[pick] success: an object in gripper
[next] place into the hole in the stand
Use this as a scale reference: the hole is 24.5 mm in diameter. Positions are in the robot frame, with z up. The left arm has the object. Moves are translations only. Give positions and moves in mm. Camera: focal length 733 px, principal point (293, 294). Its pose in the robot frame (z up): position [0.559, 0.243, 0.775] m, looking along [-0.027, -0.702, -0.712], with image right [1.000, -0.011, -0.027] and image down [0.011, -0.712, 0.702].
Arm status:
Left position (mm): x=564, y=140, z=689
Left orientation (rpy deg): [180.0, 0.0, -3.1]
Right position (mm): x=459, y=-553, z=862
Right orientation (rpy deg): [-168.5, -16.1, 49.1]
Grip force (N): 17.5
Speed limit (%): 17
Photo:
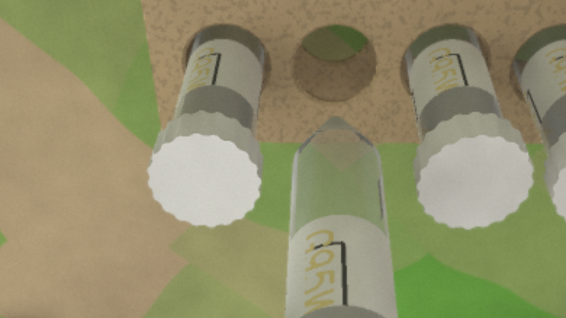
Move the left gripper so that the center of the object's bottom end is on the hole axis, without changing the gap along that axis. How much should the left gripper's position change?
x=0, y=0, z=0
